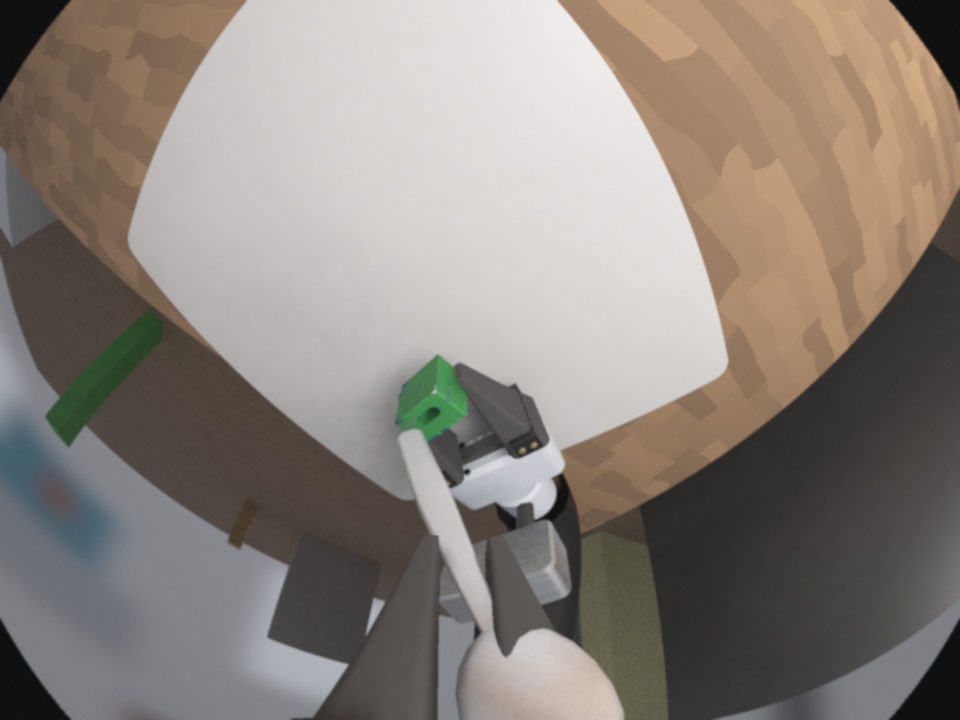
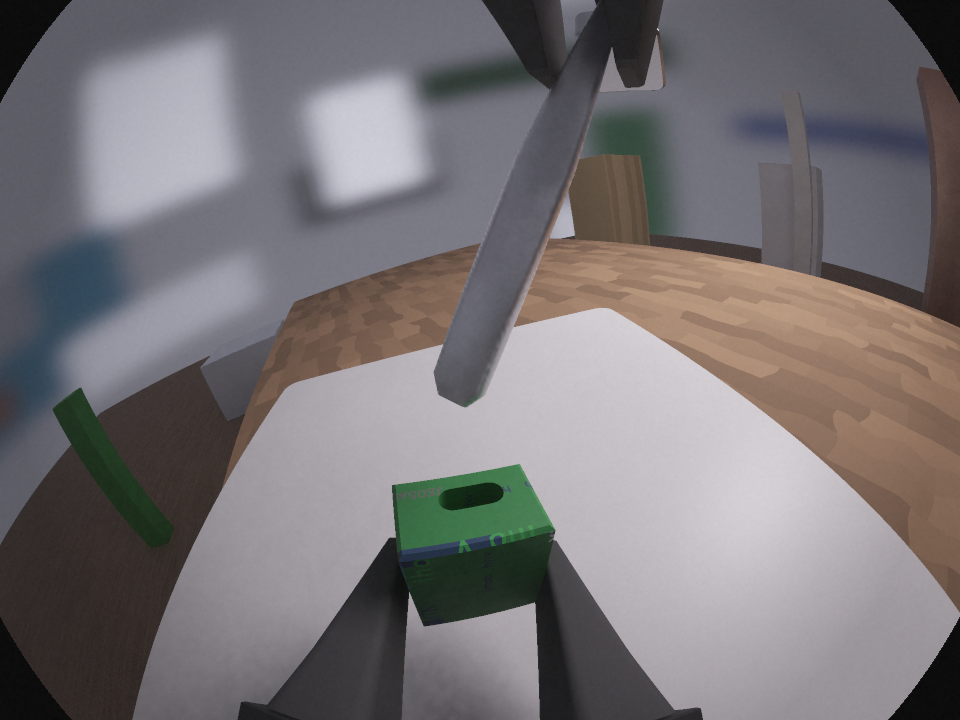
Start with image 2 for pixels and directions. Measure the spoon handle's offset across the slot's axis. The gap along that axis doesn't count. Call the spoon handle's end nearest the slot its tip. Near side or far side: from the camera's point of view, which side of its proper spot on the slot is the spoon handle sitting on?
Far side

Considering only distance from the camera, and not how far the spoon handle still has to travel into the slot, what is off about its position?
It is too far from the camera

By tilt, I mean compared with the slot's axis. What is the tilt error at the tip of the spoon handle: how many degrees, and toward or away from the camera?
4° toward the camera

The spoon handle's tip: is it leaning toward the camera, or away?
toward

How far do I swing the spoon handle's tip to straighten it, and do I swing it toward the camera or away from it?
4°, away from the camera

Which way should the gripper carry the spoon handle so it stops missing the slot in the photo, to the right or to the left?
It should carry it to the right.

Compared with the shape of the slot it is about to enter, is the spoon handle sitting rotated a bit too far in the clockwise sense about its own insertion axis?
Yes

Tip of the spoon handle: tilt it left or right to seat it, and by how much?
Right by 22°

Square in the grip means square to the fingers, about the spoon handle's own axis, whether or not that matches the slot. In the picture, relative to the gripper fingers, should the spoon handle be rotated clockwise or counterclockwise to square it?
It should be rotated clockwise.

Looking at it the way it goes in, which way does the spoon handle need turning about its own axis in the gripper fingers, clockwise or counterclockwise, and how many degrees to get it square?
16° clockwise
